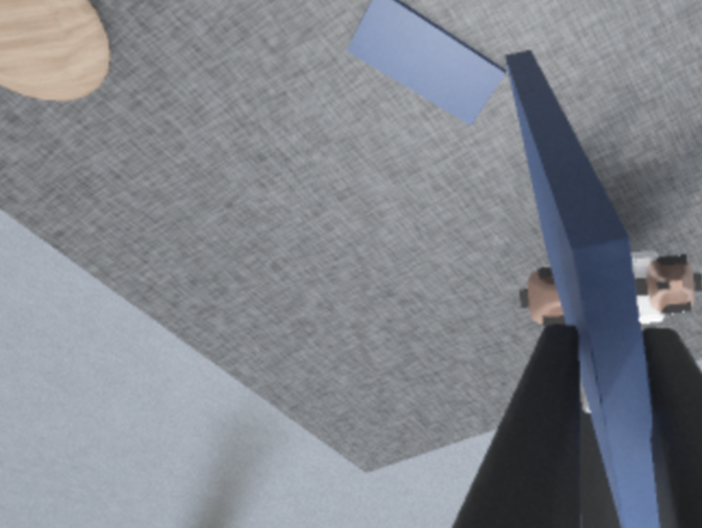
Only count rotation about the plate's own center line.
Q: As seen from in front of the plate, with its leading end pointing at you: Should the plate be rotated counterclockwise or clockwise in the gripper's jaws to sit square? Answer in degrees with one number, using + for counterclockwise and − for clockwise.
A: 12

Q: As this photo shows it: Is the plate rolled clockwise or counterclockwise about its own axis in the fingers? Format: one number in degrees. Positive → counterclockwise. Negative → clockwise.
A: 12
